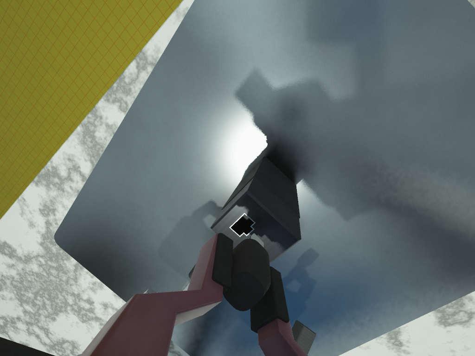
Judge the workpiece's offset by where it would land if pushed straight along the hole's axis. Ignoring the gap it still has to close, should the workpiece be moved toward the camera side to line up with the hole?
Yes
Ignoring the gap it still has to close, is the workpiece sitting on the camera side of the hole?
No
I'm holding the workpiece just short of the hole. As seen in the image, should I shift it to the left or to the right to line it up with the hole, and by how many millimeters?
To the left, 7 mm
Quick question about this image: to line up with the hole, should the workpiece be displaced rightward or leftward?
It should be displaced leftward.
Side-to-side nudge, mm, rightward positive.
-7 mm
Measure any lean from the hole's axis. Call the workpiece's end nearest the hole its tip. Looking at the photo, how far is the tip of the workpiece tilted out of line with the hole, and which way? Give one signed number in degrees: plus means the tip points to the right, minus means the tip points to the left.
-2°
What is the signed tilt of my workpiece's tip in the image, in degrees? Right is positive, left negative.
-2°
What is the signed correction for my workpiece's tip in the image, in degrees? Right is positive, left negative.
2°
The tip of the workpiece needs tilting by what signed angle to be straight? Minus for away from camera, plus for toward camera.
+15°
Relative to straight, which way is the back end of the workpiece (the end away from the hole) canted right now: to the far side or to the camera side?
Camera side
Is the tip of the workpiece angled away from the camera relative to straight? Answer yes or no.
yes
